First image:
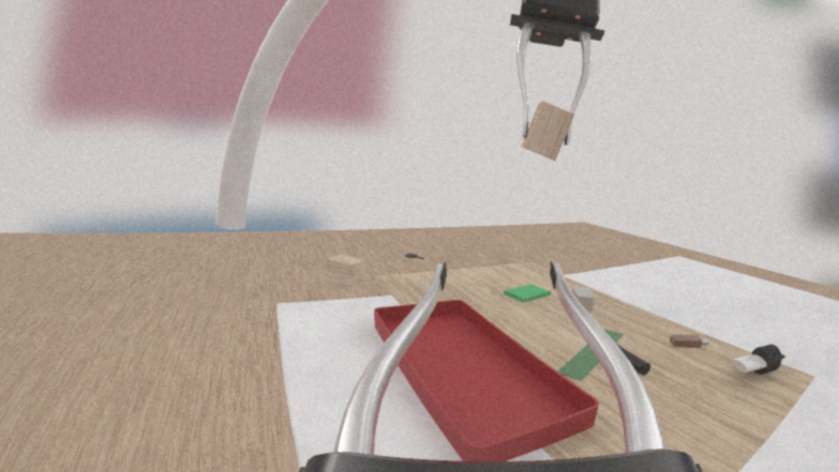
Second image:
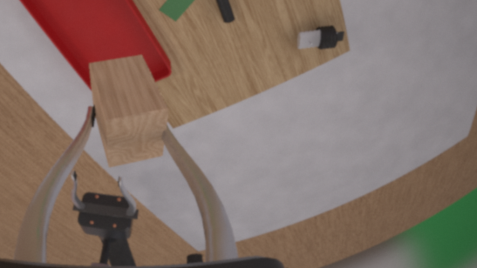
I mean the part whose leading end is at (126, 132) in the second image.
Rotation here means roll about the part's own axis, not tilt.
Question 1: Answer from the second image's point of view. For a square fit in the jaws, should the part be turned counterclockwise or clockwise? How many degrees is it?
Clockwise, 14°
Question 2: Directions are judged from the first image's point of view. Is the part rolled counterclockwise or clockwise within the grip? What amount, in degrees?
Clockwise, 14°
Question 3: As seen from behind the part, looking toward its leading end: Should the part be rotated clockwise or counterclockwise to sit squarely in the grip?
Clockwise
